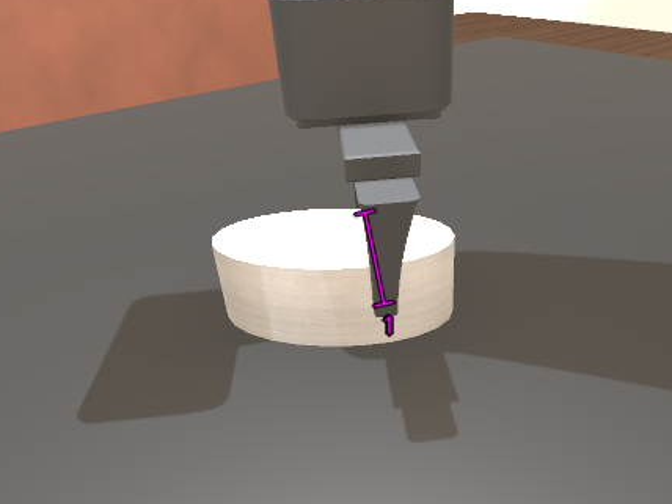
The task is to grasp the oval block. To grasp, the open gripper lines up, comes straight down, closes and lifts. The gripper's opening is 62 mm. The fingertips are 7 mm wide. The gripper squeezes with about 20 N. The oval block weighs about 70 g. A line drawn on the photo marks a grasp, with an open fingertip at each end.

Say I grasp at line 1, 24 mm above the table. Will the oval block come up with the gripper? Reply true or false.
true
